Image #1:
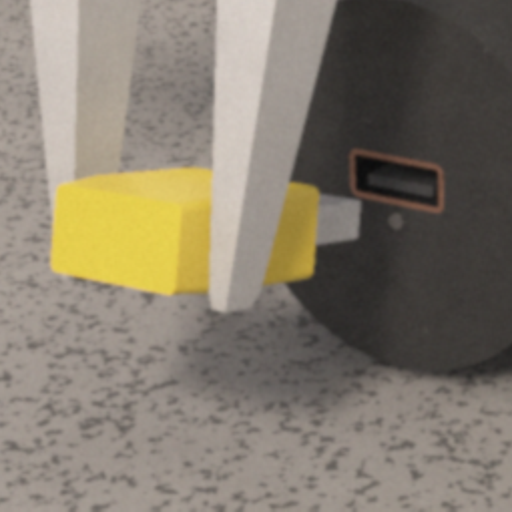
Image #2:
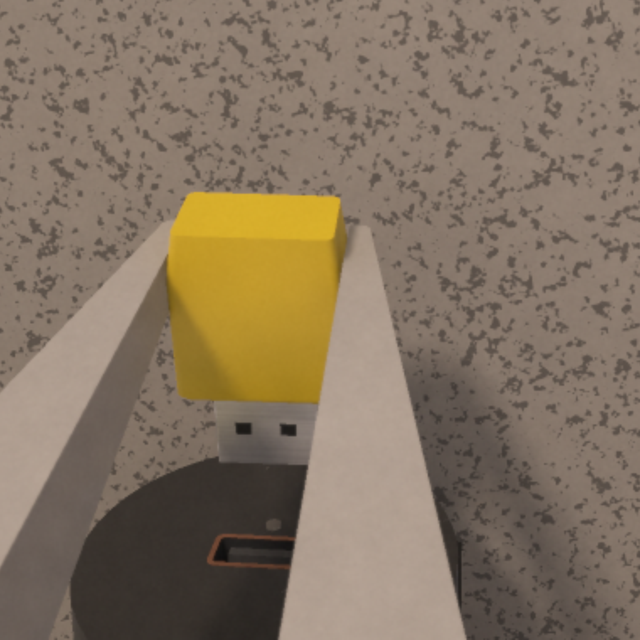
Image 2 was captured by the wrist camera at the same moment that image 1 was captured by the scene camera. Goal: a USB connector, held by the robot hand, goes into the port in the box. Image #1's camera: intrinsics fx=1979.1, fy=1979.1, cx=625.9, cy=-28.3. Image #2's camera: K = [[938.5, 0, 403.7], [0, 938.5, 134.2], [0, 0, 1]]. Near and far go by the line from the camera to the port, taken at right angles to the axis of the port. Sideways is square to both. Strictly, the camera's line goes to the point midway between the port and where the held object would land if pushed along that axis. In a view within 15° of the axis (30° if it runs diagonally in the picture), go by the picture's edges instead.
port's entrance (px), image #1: (396, 180)
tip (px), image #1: (319, 213)
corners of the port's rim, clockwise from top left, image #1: (354, 153), (438, 169), (439, 208), (355, 190)
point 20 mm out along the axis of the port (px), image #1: (296, 233)
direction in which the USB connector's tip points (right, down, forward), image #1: [0.48, 0.03, 0.87]
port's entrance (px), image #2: (265, 551)
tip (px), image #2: (270, 451)
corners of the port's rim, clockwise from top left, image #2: (221, 537), (316, 541), (310, 566), (211, 561)
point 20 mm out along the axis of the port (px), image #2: (261, 405)
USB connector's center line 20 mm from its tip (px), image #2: (263, 318)
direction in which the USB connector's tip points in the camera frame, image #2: [-0.02, 0.90, 0.43]
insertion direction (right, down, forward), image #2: [-0.01, 0.98, 0.20]
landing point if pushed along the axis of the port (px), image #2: (273, 553)
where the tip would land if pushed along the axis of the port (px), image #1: (388, 176)
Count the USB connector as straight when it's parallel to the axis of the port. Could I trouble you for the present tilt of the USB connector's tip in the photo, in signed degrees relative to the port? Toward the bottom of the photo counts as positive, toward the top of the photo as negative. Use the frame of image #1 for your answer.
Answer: +13°
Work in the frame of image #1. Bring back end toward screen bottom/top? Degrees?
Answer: Toward screen bottom, 13°
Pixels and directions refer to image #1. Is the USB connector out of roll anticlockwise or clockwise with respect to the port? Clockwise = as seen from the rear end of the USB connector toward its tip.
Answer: anticlockwise
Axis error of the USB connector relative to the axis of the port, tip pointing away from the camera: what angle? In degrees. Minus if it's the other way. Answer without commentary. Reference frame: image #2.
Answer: +14
